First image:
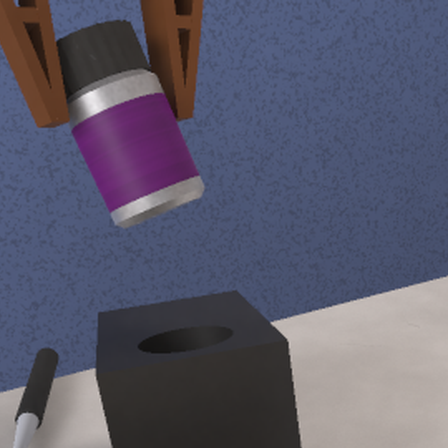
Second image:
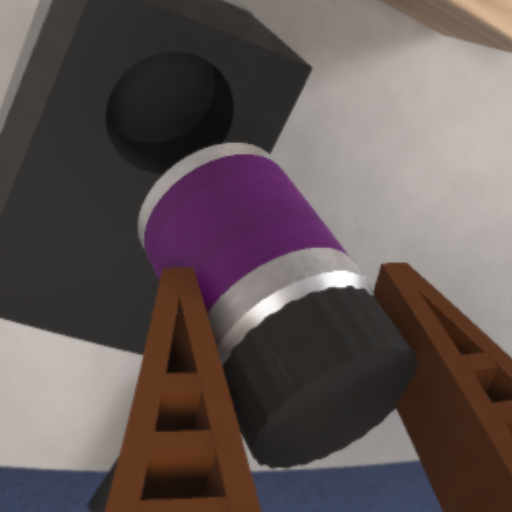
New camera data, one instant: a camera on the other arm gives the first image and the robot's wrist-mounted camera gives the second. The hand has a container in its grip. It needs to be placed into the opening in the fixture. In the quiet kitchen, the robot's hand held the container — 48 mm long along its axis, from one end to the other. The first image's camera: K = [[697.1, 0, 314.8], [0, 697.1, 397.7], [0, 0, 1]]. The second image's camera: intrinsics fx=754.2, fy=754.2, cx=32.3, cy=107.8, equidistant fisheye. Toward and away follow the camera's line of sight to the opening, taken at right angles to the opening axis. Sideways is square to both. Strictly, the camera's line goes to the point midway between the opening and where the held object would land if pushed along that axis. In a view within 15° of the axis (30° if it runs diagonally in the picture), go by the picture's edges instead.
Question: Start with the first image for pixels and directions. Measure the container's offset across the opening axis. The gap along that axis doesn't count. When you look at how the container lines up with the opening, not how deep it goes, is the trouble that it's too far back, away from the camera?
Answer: Yes
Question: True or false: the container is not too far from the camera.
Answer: False
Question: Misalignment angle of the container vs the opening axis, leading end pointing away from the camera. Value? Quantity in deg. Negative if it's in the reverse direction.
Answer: -5
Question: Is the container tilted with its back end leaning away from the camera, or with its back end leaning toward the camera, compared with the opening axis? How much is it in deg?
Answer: 5° away
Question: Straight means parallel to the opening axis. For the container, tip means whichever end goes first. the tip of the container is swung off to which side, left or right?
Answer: right
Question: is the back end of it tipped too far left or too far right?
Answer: left
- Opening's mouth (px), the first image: (185, 338)
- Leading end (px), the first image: (163, 212)
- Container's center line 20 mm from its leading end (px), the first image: (132, 144)
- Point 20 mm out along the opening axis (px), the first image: (174, 273)
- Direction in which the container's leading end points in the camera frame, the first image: [0.37, 0.88, 0.29]
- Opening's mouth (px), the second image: (170, 114)
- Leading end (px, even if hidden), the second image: (207, 201)
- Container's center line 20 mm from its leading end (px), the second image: (256, 278)
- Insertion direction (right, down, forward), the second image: [-0.03, -0.37, 0.93]
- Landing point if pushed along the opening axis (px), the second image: (167, 120)
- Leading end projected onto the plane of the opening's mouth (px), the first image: (185, 337)
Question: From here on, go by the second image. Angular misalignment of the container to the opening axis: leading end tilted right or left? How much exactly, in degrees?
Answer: 5° left
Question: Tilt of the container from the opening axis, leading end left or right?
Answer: Left
